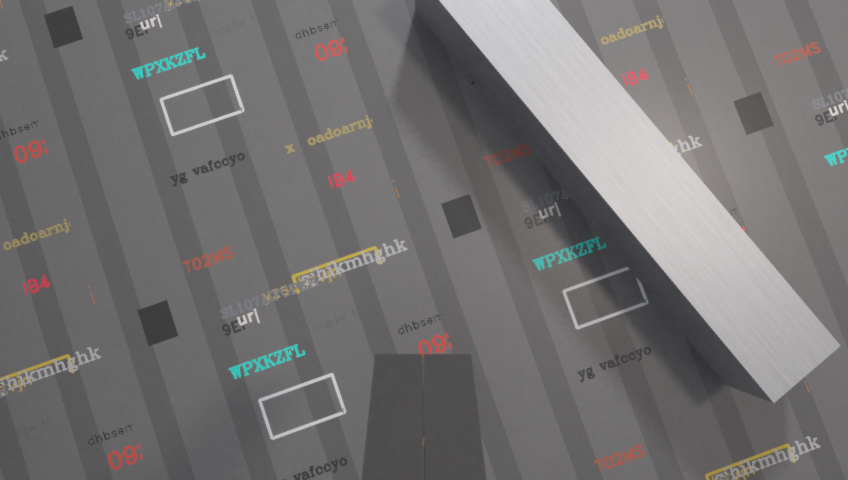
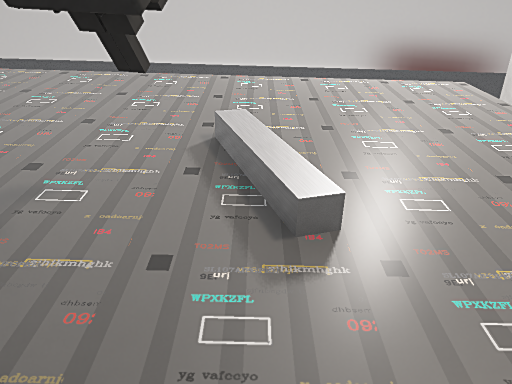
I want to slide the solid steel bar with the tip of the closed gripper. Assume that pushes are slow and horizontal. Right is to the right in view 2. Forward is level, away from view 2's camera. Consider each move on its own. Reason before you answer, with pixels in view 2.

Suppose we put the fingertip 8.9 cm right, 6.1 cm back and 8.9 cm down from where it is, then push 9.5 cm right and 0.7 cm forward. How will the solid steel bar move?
Center of mass: (264, 157)
Path: (245, 209) to (372, 207)
Looking along the push, its line passes 10.0 cm right of the center of mass.
Pushing on the right turns it counterclockwise.
Answer: It slides, and turns counterclockwise by about 25° (seen from above).

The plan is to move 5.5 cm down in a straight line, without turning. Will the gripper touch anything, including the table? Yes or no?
Path of the gripper's tip: (134, 67) to (140, 135)
Height above the table: 10.3 cm to 4.8 cm
Nothing is in the way.
Answer: No

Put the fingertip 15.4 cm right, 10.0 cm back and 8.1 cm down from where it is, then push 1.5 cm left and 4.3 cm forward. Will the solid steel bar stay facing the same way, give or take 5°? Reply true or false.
Center of mass: (264, 157)
Path: (344, 228) to (313, 198)
Looking along the push, its line passes 0.1 cm right of the center of mass.
That leaves almost no lever to turn it.
Answer: true

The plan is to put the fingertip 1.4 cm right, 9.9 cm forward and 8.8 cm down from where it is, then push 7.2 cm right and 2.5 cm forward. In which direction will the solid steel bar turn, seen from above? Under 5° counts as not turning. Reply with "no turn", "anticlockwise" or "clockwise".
Center of mass: (264, 157)
Path: (178, 136) to (246, 131)
Looking along the push, its line passes 8.4 cm left of the center of mass.
Pushing on the left turns it clockwise.
Answer: clockwise

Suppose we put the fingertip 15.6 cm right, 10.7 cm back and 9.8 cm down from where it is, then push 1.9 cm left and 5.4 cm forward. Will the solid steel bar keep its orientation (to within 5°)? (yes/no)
Center of mass: (264, 157)
Path: (346, 256) to (308, 216)
The line of the push goes through the center of mass.
That leaves almost no lever to turn it.
Answer: yes
